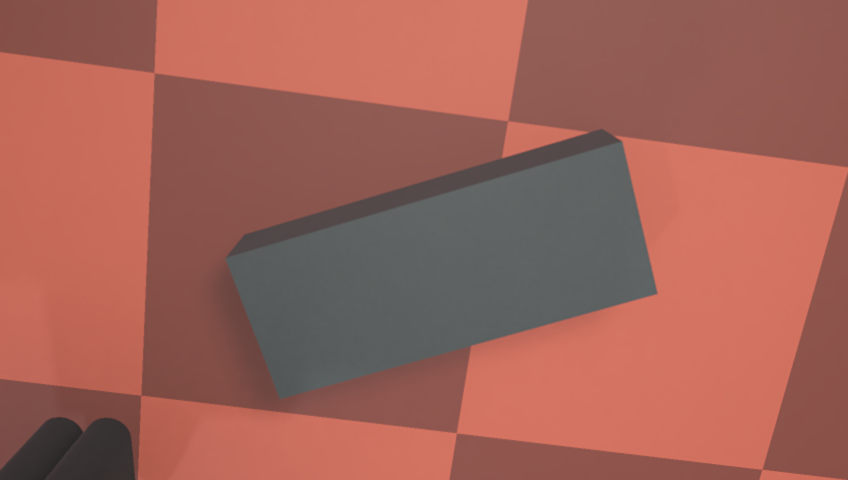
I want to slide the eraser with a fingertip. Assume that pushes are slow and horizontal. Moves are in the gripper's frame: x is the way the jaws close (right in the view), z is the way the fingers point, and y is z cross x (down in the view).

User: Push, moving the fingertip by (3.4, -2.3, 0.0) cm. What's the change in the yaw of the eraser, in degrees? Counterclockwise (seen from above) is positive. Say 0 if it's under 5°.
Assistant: 0
